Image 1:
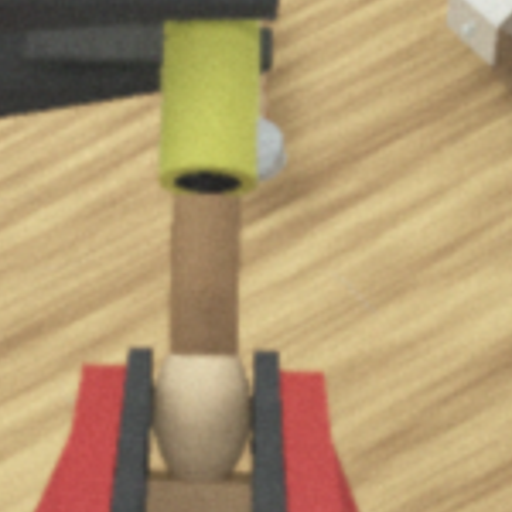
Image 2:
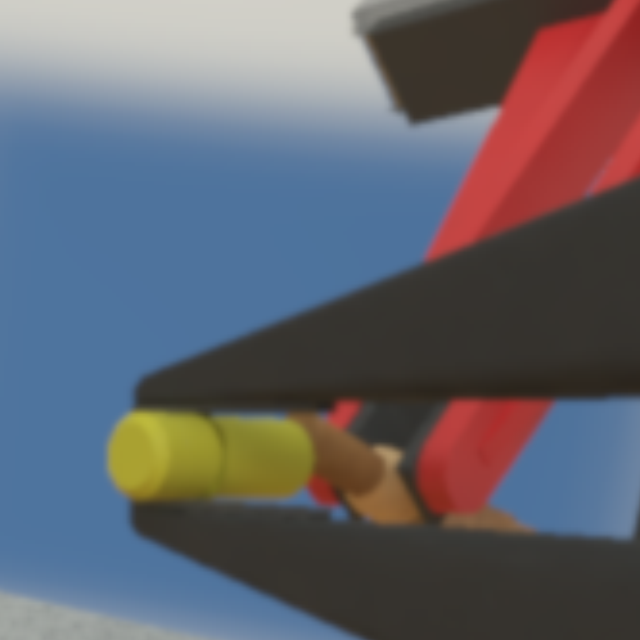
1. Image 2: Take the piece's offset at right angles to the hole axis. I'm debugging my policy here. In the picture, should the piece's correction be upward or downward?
Downward

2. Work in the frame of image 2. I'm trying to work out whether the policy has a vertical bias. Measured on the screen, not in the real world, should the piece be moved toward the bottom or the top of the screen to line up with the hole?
Bottom

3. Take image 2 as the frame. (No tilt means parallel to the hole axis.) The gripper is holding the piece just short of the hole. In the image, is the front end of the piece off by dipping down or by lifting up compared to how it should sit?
up
